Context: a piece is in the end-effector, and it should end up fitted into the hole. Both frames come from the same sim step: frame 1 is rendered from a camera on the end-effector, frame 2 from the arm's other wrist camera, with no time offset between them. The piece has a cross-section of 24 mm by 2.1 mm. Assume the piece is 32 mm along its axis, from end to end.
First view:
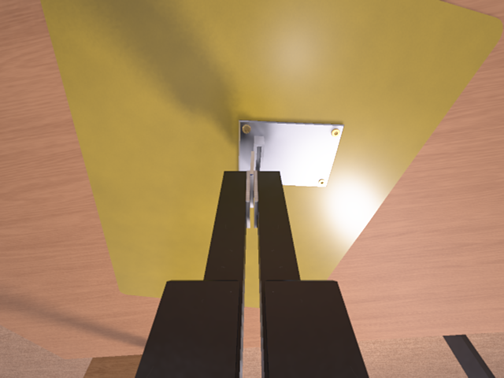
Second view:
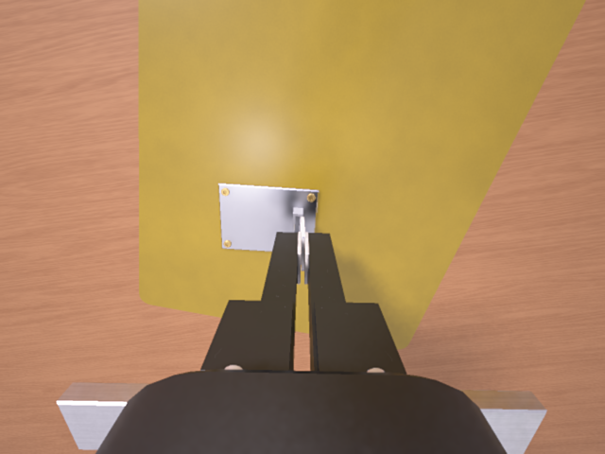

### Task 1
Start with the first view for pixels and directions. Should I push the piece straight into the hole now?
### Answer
No. Swing the piece's tail end 3° away from the viewer, pivoting on its leading end. Roll it 2° clockwise, as seen from its tail end. Move the piece 4 mm to the right and 1 mm toward the viewer. Then guide it straight in.
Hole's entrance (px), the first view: x=258, y=162
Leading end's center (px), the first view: x=252, y=166
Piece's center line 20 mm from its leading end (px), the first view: x=252, y=181
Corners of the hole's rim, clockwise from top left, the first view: x=256, y=146, x=261, y=146, x=259, y=177, x=255, y=177
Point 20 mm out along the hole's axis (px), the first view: x=258, y=178
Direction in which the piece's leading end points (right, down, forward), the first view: [0.02, -0.56, 0.83]
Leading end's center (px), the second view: x=302, y=231
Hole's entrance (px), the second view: x=296, y=232
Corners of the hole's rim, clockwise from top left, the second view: x=295, y=216, x=300, y=216, x=297, y=247, x=293, y=247
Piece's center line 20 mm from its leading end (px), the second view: x=302, y=245
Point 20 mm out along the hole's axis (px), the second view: x=296, y=244
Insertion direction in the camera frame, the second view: [0.00, -0.38, 0.92]
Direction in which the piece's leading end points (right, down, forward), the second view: [-0.02, -0.42, 0.91]
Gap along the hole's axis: 3 mm
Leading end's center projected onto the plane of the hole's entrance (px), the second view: x=302, y=230
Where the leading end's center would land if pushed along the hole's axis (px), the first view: x=252, y=164
